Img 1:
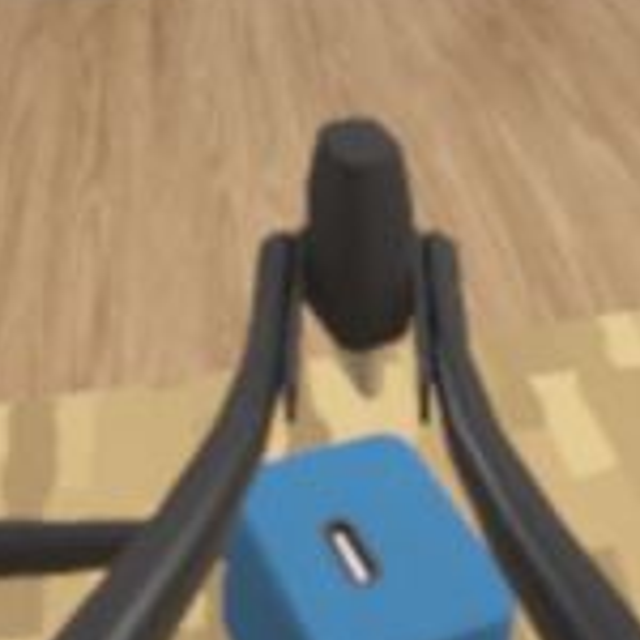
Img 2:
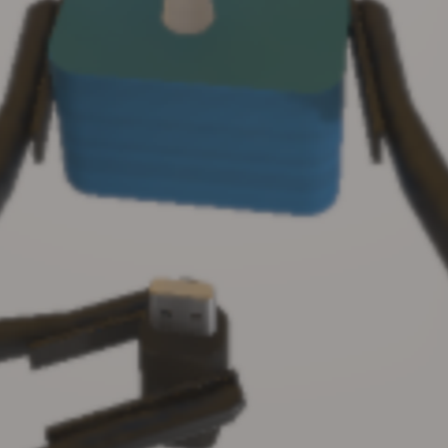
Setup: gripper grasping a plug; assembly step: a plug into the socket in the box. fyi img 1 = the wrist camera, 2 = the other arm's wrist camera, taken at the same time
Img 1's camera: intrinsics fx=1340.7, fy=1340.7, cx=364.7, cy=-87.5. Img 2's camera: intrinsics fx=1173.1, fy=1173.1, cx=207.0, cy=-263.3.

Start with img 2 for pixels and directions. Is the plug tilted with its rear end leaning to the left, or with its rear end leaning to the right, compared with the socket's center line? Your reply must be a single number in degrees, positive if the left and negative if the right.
1

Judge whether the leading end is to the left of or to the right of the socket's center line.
Left

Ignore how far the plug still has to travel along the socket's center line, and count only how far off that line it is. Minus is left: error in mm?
-2.2 mm

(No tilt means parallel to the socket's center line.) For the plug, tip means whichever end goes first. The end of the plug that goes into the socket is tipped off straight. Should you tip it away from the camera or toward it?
toward

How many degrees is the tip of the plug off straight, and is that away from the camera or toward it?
4°, away from the camera

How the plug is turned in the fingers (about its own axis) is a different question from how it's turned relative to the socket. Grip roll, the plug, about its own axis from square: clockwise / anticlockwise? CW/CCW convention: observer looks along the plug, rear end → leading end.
Anticlockwise

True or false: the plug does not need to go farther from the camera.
False

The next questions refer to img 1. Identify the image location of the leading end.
(357, 375)

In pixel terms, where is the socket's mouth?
(351, 550)

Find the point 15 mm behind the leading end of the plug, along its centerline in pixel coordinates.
(358, 248)

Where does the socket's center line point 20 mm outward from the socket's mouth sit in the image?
(364, 395)

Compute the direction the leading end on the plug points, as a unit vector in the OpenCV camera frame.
[-0.01, 0.94, 0.34]

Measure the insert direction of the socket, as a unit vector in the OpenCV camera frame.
[-0.07, 0.95, 0.31]

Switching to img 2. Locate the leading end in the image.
(181, 287)

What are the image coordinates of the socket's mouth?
(193, 139)

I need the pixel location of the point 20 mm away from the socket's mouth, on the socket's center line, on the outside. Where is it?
(198, 251)

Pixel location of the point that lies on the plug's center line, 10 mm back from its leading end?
(183, 341)

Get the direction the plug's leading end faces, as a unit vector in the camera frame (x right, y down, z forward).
[-0.01, -0.90, -0.45]

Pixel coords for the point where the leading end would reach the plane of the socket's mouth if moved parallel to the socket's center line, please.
(174, 153)

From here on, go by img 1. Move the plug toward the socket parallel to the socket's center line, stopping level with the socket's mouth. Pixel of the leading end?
(341, 568)
